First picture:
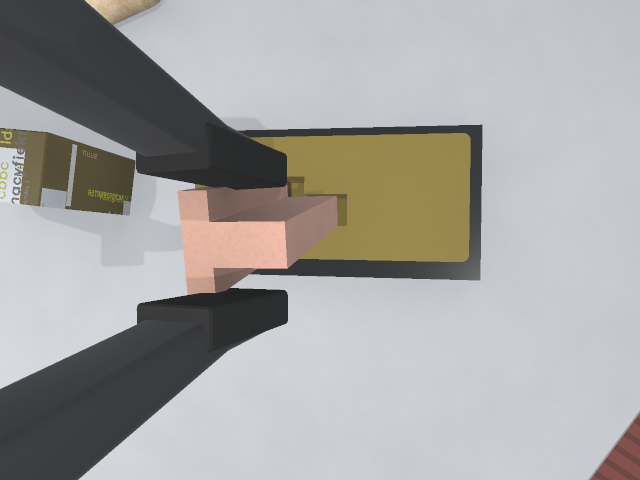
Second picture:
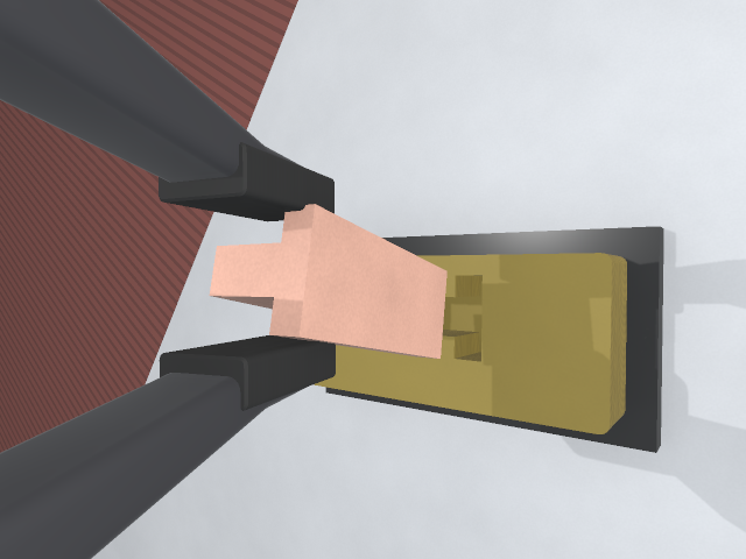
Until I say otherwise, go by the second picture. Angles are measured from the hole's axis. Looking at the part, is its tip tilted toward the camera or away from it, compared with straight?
away
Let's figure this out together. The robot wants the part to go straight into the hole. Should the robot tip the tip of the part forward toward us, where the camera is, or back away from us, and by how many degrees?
Forward toward us, 5 degrees.
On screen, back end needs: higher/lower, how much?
Lower, 10°
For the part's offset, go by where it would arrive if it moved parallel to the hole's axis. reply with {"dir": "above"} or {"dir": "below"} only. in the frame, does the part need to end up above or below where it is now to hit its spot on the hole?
{"dir": "below"}
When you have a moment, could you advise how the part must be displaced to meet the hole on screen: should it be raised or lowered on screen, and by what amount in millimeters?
Lowered, 2.5 mm
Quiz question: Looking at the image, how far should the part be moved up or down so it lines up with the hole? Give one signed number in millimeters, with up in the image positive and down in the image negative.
-2.5 mm
